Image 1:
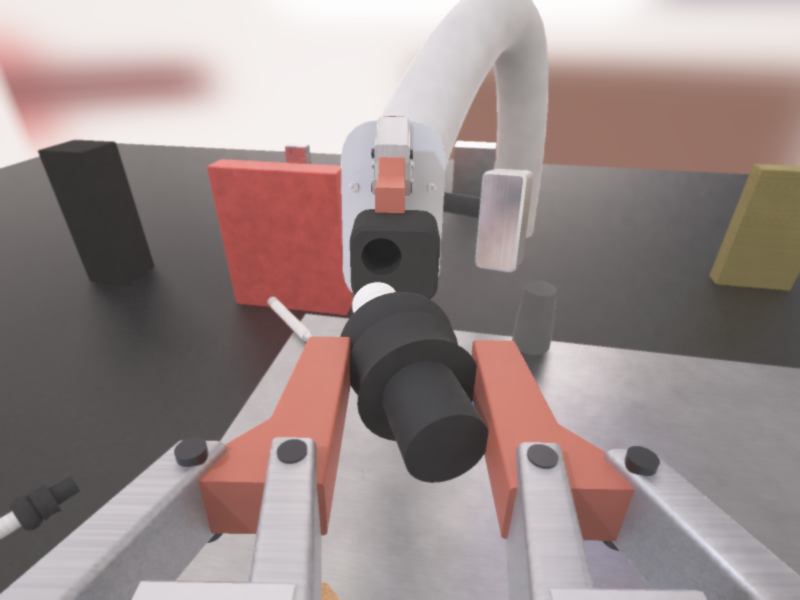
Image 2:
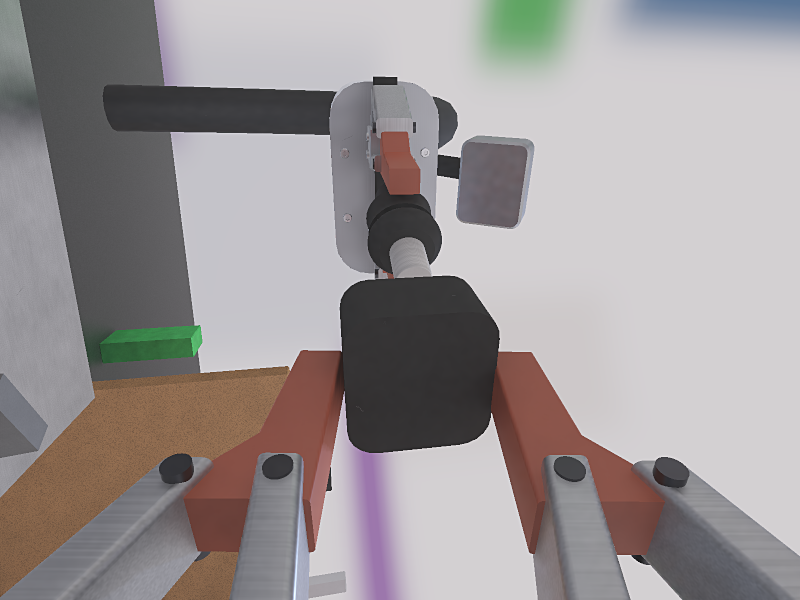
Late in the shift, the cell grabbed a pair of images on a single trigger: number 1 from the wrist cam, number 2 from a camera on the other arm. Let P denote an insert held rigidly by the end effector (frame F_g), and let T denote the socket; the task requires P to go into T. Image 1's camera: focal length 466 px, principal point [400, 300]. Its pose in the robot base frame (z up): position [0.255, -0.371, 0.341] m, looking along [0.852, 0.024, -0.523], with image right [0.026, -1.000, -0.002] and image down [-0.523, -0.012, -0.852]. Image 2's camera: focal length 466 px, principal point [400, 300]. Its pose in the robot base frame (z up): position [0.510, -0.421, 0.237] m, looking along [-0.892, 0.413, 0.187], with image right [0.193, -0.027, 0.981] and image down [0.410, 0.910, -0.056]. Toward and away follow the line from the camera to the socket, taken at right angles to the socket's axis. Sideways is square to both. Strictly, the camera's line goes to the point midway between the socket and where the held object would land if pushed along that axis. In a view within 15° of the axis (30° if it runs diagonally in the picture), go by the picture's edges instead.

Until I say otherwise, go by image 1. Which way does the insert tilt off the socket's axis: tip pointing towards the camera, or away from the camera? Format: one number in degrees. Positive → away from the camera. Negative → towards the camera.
2
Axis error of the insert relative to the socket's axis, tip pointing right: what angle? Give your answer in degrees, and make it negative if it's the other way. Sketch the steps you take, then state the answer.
Tip at [374, 302]
50 mm back along its center line: [435, 424]
If it were straight, that would be at [361, 432]
The difference has a component of 73.3 px right
At about 5.26 px/mm, that's 73.3 / 5.26 = 13.9 mm
Its rear end leans asin(13.9 / 50) = 16° that way, so its tip points left
So: -16
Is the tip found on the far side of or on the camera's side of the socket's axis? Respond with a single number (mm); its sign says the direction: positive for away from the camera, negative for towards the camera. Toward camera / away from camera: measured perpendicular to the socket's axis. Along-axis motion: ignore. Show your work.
Image 1: tip at [374, 302], socket at [381, 256]
Image 2: tip at [414, 281], socket at [421, 354]
Let g be the gap along the axis, d the offset away from image 1's camera, and s the offset to the right in image 1
s ≈ -0.6 mm
In image 1 it looks 12.9 mm out along the axis: 0.4 g + 0.91 d = 12.9
In image 2 it looks 24.2 mm out along the axis: 0.56 g + 0.18 d + 0.81 s = 24.2
Solving: g = 46.0 mm, d = -6.1 mm
So: -6.1
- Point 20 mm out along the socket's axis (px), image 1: [379, 280]
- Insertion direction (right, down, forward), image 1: [0.00, -0.48, 0.88]
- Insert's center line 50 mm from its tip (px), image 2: [396, 205]
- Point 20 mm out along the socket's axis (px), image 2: [408, 317]
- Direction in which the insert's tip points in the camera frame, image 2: [0.13, 0.67, -0.73]
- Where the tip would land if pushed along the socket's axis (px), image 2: [445, 352]
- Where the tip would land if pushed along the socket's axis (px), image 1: [381, 241]
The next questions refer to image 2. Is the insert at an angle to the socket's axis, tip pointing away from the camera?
Yes
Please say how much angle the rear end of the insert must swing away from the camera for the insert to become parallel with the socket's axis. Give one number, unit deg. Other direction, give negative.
15
